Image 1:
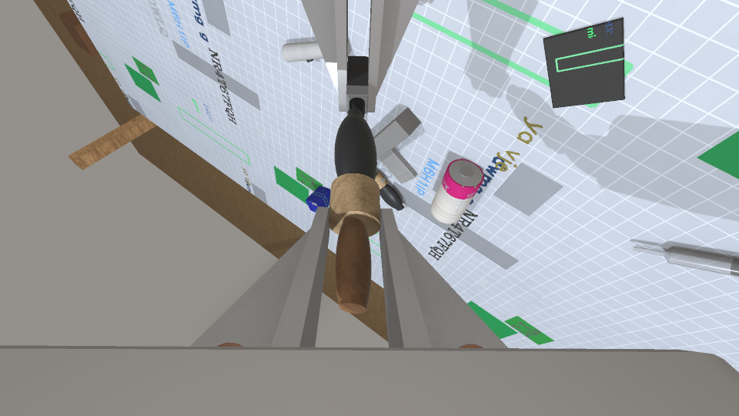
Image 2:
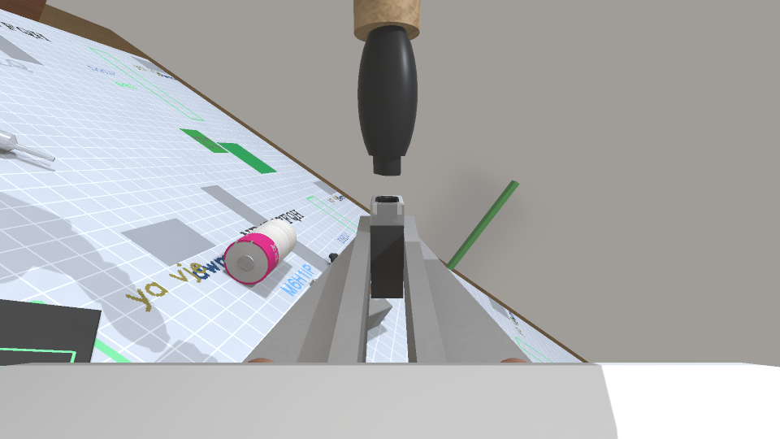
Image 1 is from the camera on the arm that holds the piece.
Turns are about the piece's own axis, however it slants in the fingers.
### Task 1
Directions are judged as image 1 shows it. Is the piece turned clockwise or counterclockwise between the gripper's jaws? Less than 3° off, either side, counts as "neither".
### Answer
counterclockwise

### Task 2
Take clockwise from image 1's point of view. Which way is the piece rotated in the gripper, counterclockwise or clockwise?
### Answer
counterclockwise
